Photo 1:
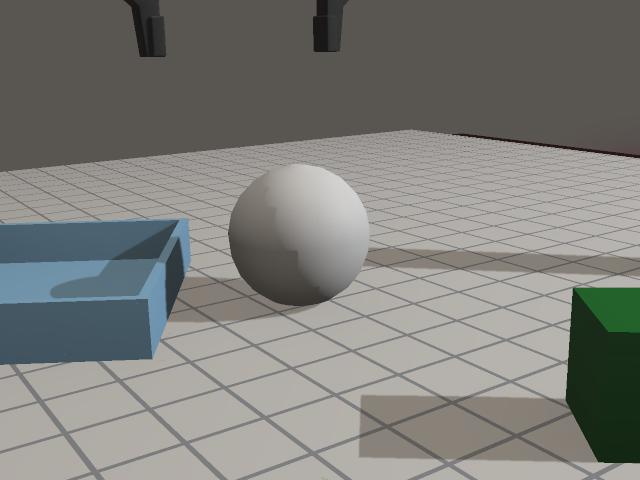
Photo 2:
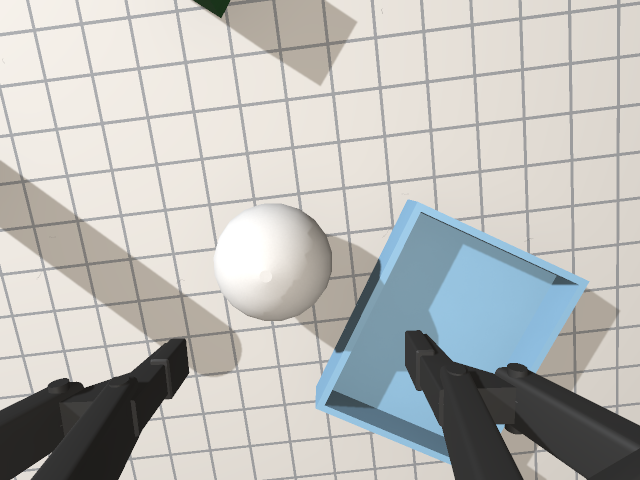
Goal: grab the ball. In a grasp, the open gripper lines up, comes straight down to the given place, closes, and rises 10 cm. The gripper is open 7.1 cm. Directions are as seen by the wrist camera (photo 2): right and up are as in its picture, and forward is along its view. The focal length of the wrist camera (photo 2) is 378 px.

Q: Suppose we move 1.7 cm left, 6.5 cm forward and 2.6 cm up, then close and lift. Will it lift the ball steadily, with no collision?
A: Yes.

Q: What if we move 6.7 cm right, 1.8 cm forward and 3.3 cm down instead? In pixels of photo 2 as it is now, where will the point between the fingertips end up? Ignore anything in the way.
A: (476, 426)

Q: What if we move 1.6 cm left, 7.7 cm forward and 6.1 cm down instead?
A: (275, 423)

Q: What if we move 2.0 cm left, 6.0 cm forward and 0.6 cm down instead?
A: (262, 327)

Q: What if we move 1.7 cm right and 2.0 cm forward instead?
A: (343, 336)
